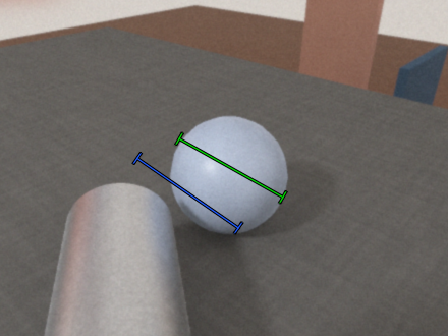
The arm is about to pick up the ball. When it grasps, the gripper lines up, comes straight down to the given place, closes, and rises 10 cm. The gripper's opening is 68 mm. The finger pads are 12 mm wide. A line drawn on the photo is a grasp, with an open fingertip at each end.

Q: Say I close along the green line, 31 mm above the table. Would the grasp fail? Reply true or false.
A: false
